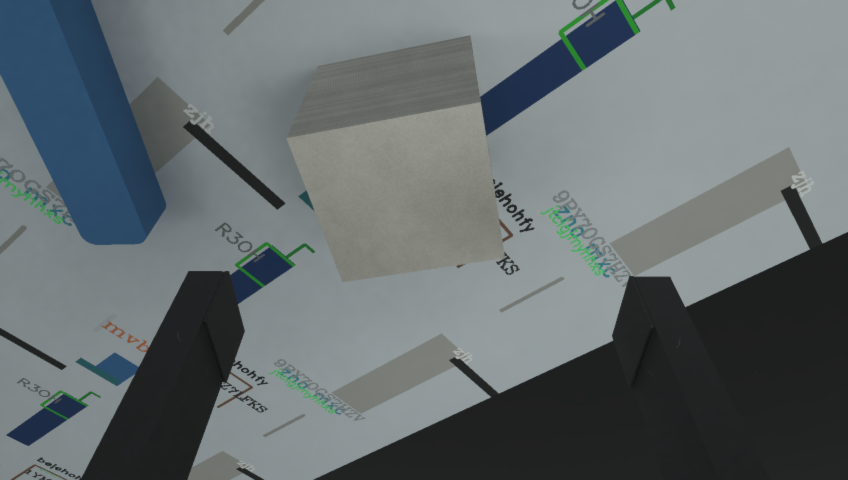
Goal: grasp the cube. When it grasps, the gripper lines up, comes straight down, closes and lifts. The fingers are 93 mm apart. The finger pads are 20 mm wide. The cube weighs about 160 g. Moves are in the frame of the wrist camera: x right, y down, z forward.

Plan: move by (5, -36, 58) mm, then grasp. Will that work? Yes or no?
Yes

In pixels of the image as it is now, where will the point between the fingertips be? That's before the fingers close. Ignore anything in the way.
(442, 180)

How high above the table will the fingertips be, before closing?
35 mm
